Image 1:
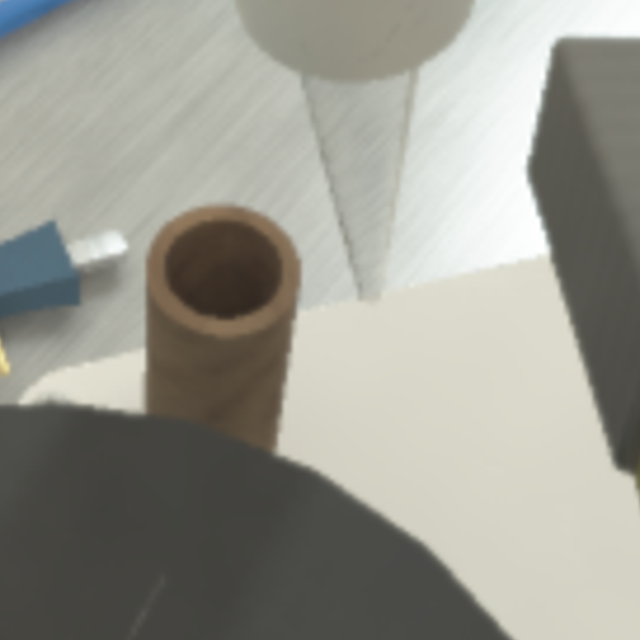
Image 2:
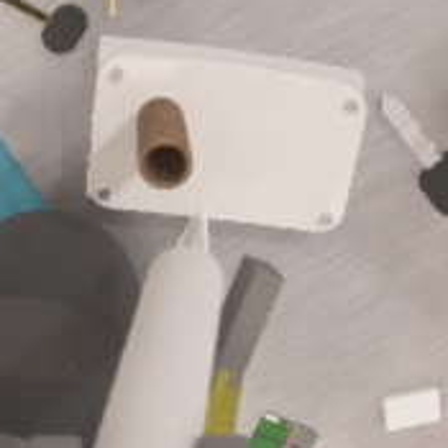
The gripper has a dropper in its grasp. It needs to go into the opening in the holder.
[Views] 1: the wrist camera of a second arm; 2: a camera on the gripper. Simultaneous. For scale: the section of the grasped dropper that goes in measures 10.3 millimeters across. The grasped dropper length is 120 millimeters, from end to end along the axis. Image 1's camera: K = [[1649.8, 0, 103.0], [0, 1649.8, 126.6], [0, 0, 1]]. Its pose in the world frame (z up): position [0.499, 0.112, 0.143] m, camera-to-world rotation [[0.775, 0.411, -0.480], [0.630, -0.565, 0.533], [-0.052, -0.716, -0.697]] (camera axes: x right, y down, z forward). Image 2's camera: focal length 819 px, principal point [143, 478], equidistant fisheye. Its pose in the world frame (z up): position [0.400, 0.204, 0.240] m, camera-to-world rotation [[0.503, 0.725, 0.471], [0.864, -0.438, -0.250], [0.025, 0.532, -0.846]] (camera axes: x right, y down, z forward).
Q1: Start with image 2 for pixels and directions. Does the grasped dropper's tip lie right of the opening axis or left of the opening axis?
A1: Right
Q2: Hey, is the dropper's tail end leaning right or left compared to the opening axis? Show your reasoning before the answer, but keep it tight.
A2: Tip at [202, 206]
50 mm back along its center line: [183, 292]
If it were straight, that would be at [219, 293]
The difference has a component of 36.2 px left
At about 4.79 px/mm, that's 36.2 / 4.79 = 7.6 mm
Its tail end leans asin(7.6 / 50) = 9° that way, so its tip points right
So: Left
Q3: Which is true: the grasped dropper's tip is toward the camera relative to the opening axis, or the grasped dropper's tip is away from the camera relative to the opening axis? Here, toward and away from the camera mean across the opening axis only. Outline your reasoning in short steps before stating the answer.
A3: Image 2: tip at [202, 206], opening at [165, 164]
Image 1: tip at [369, 293], opening at [223, 268]
Let g be the gap along the axis, d the offset away from image 2's camera, and s the offset to the right in image 2
s ≈ 7.8 mm
In image 2 it looks 12.0 mm out along the axis: 0.32 g + 0.95 d - 0.05 s = 12.0
In image 1 it looks -1.2 mm out along the axis: 0.54 g - 0.67 d + 0.5 s = -1.2
Solving: g = 4.8 mm, d = 11.4 mm
So: Away
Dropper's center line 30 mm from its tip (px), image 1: [360, 102]
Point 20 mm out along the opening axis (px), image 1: [233, 139]
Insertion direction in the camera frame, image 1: [0.02, 0.61, 0.79]
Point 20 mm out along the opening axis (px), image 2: [168, 190]
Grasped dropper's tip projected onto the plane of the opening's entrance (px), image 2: [201, 199]
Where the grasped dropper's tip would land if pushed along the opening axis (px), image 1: [364, 321]
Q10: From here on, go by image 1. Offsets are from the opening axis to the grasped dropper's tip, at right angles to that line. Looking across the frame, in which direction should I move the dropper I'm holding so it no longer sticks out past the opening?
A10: To the left.
